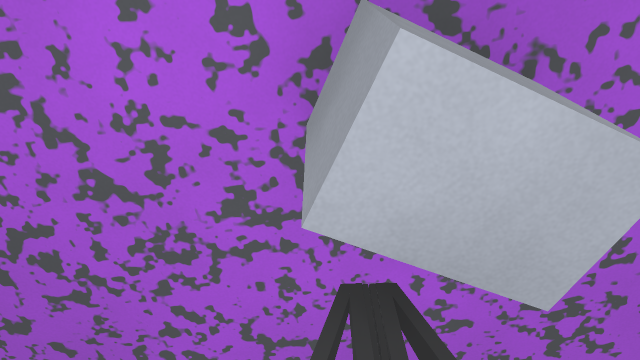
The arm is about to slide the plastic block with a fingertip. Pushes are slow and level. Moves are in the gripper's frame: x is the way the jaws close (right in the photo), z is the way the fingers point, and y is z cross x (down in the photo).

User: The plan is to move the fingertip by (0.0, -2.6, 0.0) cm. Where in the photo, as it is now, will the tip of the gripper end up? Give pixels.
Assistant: (377, 183)

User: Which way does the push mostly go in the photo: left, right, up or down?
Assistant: up

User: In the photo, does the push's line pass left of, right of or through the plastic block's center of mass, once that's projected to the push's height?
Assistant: Left of it

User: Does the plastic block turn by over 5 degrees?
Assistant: Yes.
